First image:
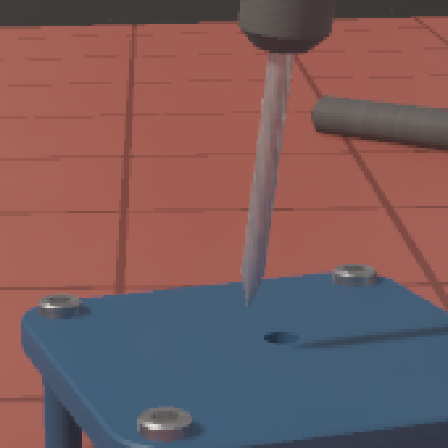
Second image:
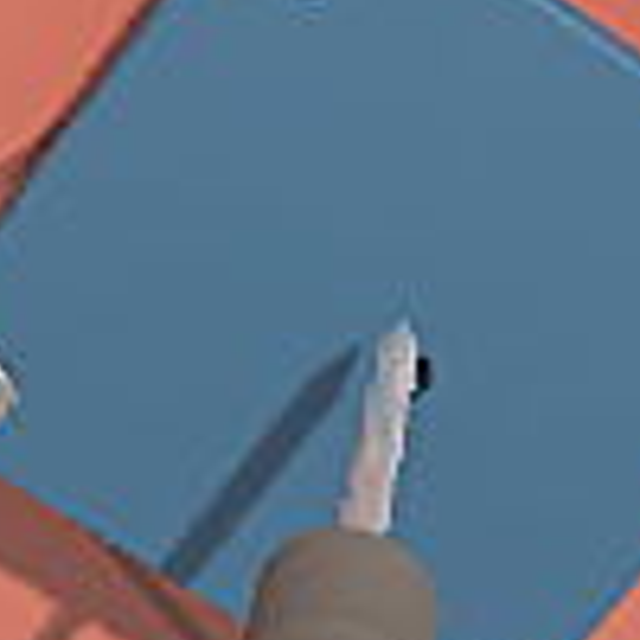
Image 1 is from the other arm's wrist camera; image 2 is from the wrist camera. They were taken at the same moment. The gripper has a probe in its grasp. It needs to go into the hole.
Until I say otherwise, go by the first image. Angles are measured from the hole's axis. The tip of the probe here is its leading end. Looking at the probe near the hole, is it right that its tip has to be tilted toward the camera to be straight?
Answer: Yes
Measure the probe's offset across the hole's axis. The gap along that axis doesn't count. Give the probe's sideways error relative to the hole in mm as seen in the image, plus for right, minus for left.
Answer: -4 mm
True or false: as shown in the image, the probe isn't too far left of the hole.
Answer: False
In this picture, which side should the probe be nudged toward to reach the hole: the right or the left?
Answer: It should be nudged toward the right.
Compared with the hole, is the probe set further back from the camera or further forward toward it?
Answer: Further forward
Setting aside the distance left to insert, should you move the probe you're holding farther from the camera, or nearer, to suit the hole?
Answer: Farther
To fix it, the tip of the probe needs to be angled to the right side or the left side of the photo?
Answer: It needs to be angled to the right side.
